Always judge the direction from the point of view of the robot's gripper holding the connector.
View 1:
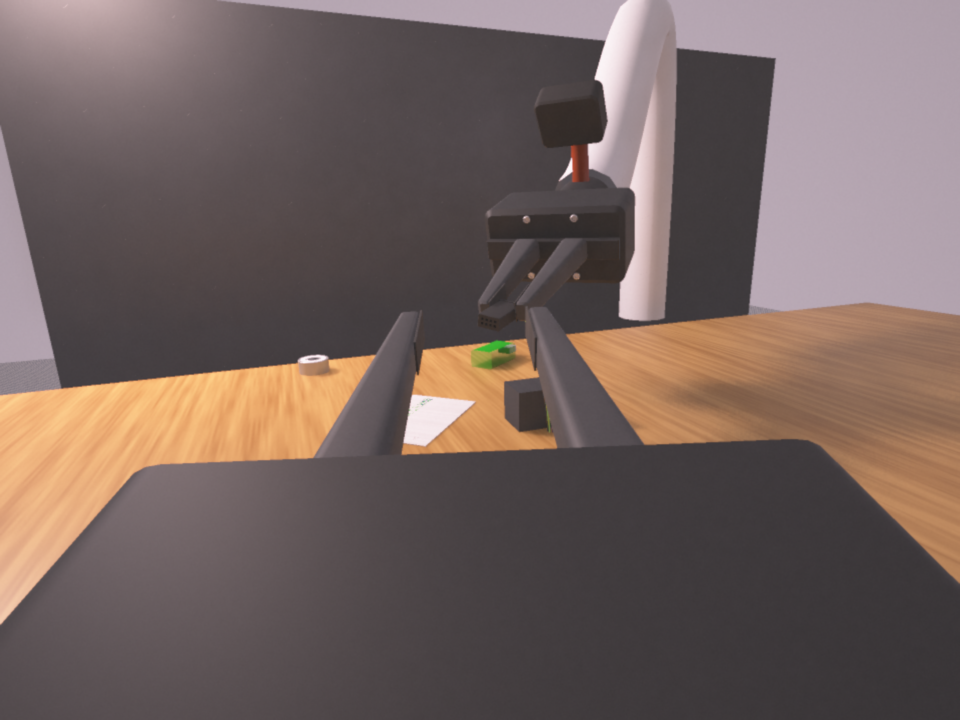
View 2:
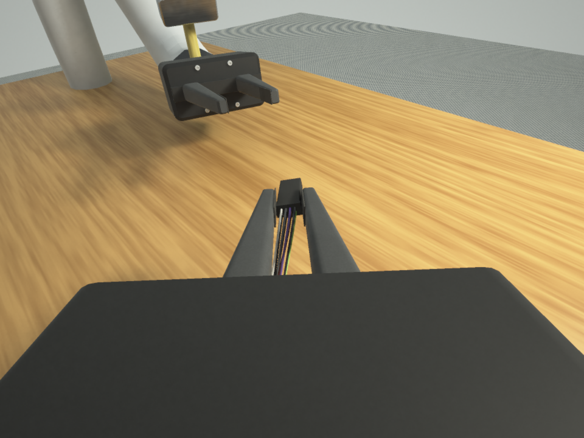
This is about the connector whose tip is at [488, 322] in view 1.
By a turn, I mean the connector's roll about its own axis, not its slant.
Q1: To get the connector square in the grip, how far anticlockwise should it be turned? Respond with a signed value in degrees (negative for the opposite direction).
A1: -10
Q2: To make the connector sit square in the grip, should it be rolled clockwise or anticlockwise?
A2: Clockwise
